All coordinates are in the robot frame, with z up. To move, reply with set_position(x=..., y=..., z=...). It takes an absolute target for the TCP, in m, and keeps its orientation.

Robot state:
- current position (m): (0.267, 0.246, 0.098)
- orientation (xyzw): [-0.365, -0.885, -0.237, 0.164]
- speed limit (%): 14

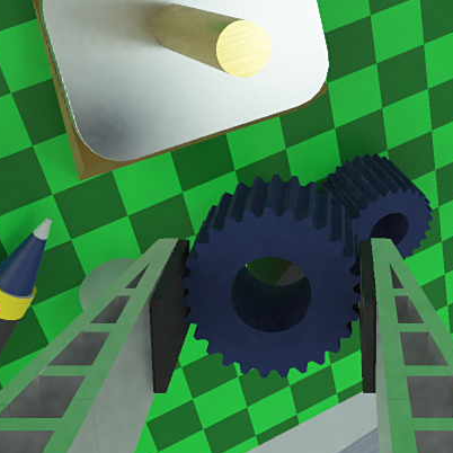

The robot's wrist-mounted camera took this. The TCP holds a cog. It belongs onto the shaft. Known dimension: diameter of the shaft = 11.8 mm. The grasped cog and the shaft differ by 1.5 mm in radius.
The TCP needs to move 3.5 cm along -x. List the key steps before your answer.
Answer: Now at (0.267, 0.246, 0.098)
Move by (-0.035, 0.000, 0.000)
x: 0.267 - 0.035 = 0.232
y: 0.246 + 0.000 = 0.246
z: 0.098 + 0.000 = 0.098
=> set_position(x=0.232, y=0.246, z=0.098)
